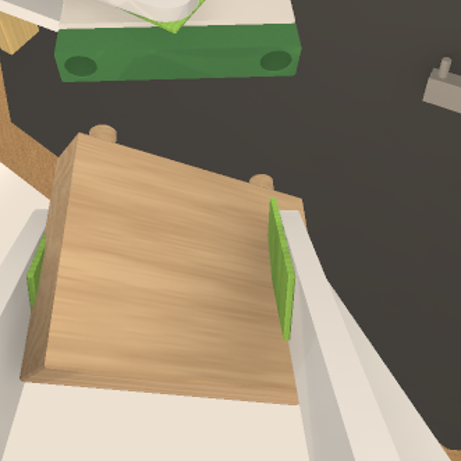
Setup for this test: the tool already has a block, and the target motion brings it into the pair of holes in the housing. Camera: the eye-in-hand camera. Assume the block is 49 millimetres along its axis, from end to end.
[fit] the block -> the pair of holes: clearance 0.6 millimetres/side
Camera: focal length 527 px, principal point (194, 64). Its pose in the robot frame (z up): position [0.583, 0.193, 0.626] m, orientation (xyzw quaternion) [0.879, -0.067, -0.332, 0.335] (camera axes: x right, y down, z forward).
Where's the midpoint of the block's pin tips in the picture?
(187, 156)
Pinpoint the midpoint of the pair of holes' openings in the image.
(179, 64)
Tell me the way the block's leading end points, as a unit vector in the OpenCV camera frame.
[-0.02, -0.76, 0.66]
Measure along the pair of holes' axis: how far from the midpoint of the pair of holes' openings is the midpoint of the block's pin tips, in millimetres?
11.9 mm
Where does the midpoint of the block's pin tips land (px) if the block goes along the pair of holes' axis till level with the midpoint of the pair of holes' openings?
(186, 116)
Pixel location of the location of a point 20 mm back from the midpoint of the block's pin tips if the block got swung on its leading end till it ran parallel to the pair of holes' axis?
(190, 235)
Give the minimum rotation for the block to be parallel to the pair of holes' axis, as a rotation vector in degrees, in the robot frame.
[1, 1, 0]
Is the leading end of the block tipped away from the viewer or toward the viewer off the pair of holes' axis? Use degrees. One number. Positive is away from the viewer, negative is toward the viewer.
0
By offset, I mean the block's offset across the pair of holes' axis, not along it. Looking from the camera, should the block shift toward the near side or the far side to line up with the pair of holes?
Near side
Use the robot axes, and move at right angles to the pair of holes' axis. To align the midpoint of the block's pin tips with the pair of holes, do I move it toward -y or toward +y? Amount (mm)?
+y, 19.4 mm
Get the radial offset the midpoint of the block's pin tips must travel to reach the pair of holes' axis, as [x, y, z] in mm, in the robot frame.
[7.4, 19.4, 0.9]
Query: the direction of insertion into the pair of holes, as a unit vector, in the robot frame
[-0.52, 0.24, -0.82]
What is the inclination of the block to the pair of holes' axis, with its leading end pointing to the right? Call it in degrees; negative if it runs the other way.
1
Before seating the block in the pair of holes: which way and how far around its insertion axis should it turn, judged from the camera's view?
counterclockwise 32°
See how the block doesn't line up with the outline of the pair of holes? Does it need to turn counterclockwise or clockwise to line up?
counterclockwise
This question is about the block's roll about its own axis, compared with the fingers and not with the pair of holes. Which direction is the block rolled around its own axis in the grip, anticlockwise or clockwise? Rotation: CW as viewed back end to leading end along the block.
Clockwise
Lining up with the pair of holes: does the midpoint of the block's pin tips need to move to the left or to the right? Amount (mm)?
Left, 1.3 mm
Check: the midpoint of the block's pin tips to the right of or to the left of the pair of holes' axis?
Right
